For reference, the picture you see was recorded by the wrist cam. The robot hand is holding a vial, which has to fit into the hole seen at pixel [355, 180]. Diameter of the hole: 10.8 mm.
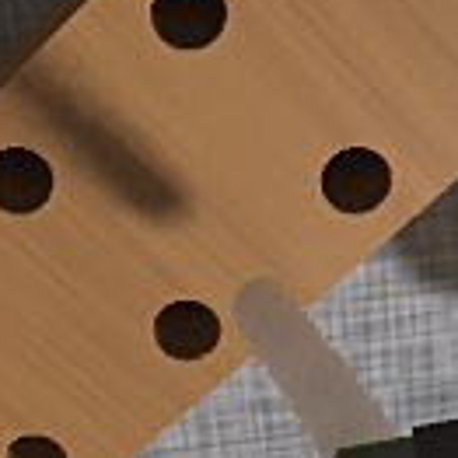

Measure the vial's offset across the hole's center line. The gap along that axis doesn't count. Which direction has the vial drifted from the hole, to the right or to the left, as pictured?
It has drifted to the left.
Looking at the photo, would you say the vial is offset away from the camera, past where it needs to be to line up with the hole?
Yes
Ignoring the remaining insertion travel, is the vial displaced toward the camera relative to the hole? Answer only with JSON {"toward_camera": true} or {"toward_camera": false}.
{"toward_camera": false}
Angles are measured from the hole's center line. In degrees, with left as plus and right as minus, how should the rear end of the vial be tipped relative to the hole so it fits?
+13°
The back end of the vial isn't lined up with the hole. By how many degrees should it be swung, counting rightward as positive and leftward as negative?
-13°
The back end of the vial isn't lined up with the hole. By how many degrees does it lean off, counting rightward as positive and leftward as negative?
+13°
